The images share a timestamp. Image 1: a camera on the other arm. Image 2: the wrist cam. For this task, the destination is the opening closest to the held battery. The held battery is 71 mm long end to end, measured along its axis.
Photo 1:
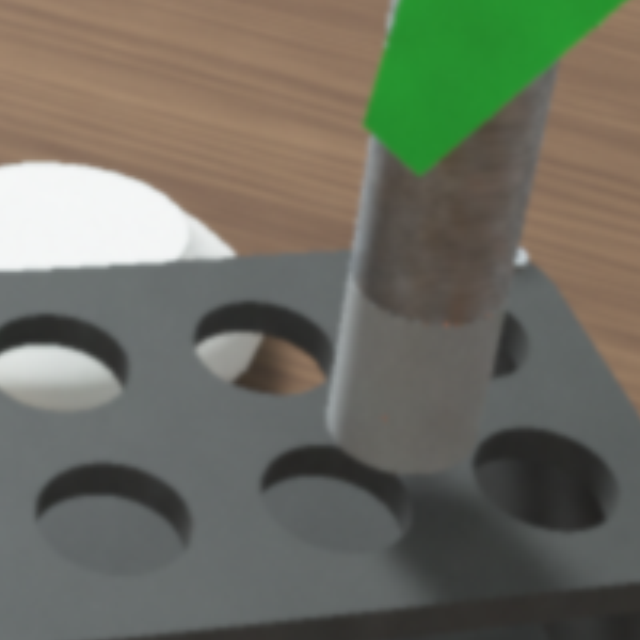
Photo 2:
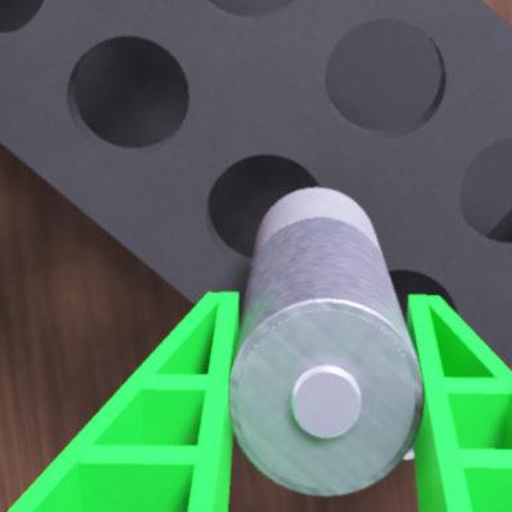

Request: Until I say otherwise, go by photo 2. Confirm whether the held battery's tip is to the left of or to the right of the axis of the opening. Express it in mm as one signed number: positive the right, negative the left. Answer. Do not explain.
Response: 8.7
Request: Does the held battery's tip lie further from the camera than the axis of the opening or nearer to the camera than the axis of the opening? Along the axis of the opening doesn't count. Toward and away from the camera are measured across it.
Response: Further
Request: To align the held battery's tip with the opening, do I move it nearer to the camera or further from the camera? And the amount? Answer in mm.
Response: 3.5 mm nearer
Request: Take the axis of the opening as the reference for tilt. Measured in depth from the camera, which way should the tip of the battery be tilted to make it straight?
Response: Toward the camera
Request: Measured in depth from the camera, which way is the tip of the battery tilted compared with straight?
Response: Away from the camera
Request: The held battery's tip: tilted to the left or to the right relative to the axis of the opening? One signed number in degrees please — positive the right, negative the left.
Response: 1
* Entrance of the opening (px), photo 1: (336, 497)
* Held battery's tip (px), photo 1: (401, 427)
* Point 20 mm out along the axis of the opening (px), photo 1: (368, 391)
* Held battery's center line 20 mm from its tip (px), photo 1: (423, 312)
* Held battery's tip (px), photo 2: (316, 247)
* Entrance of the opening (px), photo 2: (266, 213)
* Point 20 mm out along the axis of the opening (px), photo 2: (264, 249)
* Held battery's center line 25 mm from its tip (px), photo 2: (318, 286)
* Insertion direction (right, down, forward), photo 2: [-0.03, -0.09, 1.00]
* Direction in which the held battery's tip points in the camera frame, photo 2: [-0.01, 0.01, 1.00]
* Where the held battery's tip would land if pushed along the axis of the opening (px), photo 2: (314, 230)
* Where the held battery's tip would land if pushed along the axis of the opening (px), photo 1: (385, 476)
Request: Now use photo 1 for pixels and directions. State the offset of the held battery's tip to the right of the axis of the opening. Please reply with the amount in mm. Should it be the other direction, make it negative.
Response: 5.7
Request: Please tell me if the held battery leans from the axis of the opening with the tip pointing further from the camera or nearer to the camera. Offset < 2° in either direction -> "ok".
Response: ok
